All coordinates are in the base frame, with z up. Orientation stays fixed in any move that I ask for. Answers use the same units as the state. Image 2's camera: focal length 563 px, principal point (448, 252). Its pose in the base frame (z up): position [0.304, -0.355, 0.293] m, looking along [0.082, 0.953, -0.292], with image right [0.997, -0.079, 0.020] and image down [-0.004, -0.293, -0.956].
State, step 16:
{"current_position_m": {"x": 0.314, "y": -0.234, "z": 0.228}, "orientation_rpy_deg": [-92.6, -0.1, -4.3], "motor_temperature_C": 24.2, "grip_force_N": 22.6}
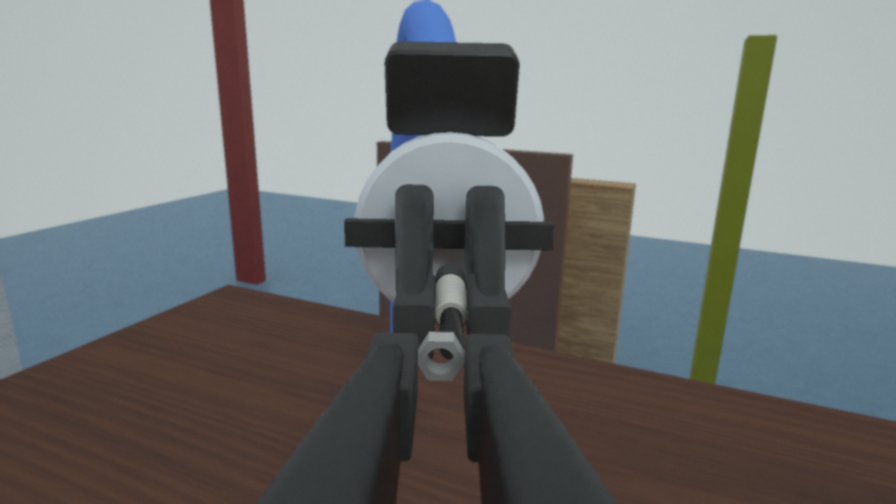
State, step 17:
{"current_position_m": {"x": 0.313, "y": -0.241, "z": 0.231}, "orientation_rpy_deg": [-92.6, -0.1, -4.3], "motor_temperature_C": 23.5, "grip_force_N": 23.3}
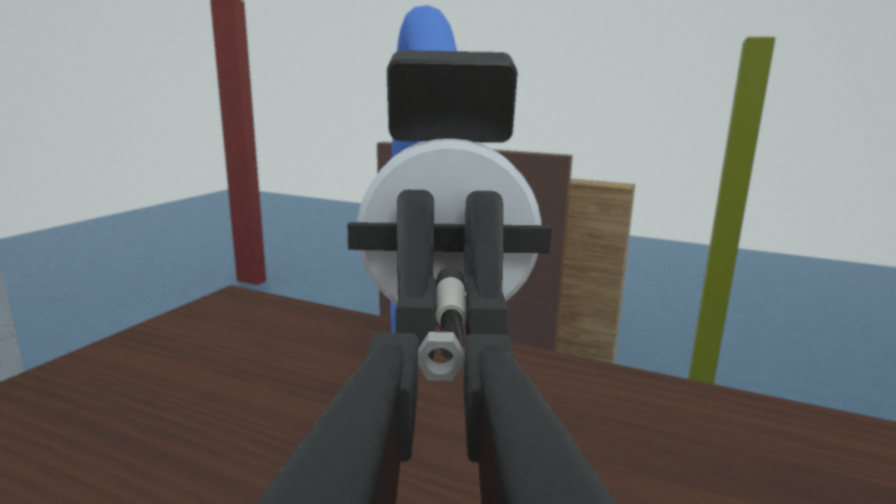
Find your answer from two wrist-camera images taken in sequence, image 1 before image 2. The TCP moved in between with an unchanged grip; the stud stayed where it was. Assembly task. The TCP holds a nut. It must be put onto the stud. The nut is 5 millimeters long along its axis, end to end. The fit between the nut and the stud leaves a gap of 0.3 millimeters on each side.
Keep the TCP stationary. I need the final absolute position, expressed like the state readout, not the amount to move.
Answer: {"x": 0.313, "y": -0.241, "z": 0.231}

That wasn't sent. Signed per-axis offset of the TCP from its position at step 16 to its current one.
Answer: {"x": -0.001, "y": -0.007, "z": 0.003}
